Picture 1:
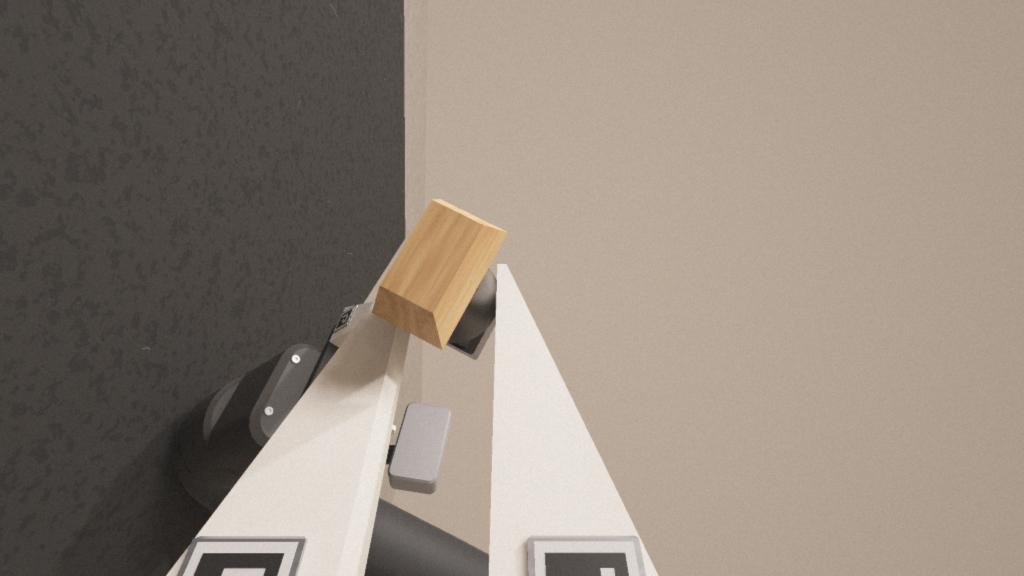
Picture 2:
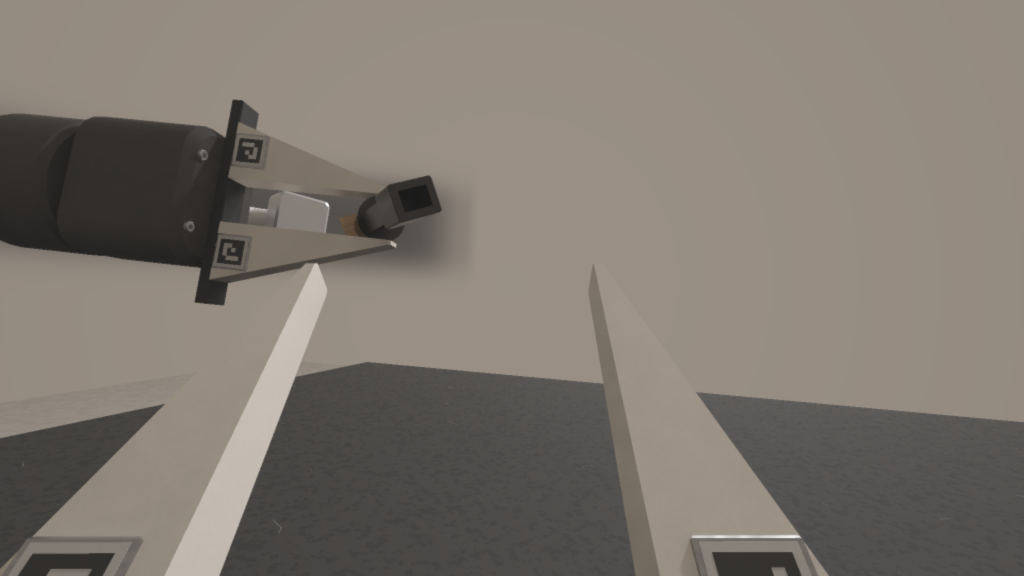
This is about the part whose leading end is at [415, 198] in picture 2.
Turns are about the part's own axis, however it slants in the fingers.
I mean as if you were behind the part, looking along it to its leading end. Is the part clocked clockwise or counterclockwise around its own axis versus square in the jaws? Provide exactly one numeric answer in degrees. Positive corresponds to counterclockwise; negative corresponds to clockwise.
-27
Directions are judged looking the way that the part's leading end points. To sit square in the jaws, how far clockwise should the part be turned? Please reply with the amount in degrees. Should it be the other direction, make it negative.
-27
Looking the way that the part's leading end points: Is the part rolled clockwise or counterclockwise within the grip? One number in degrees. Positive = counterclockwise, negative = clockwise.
-27
